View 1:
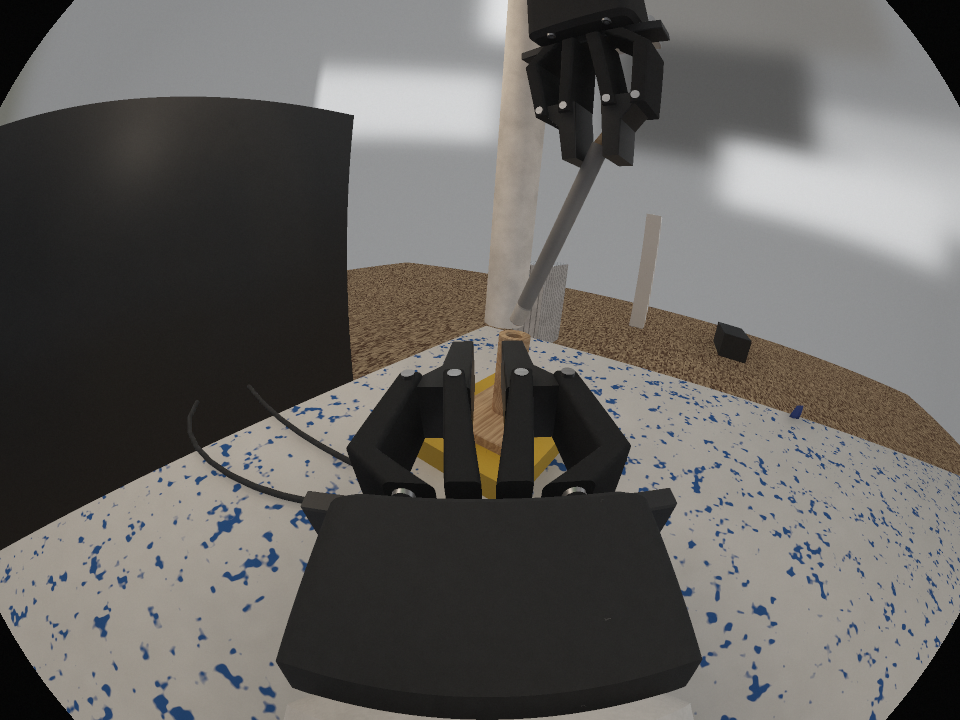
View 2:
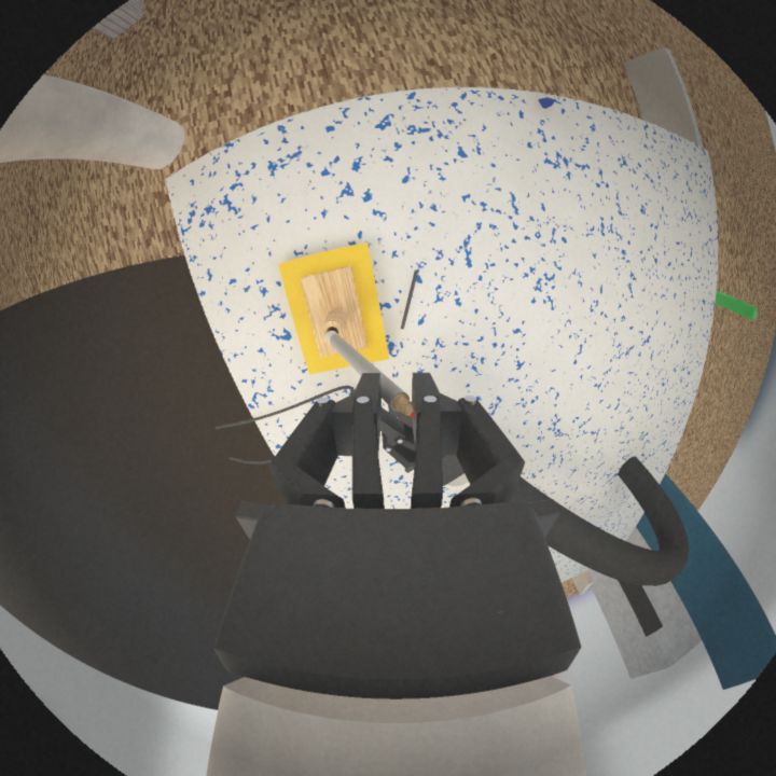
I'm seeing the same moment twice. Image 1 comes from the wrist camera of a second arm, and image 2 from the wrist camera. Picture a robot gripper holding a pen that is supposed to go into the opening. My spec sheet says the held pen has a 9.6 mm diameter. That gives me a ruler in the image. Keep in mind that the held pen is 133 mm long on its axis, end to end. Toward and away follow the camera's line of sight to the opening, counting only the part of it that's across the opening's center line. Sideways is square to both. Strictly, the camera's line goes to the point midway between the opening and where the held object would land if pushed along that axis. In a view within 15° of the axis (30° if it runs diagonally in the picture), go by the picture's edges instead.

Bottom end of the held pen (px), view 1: (516, 322)
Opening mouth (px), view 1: (514, 334)
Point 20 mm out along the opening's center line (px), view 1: (518, 304)
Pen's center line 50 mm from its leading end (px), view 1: (550, 252)
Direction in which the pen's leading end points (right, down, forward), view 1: [-0.34, 0.74, 0.58]
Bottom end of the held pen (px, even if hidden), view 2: (331, 336)
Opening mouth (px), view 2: (332, 332)
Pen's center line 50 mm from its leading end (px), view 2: (351, 355)
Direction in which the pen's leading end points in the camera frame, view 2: [-0.44, -0.41, 0.80]
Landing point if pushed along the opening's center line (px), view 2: (332, 333)
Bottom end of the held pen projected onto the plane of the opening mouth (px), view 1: (514, 334)

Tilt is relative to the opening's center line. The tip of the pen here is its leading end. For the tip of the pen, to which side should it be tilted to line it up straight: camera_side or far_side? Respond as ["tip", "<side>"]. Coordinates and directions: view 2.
["tip", "camera_side"]

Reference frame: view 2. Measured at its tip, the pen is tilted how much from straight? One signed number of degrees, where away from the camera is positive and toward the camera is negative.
+10°

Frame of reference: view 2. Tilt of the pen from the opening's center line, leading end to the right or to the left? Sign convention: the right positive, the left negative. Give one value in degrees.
-19

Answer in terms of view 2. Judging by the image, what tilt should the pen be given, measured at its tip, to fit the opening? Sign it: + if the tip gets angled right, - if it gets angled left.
19°

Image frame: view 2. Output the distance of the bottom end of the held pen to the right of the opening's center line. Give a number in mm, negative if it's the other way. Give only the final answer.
0.1
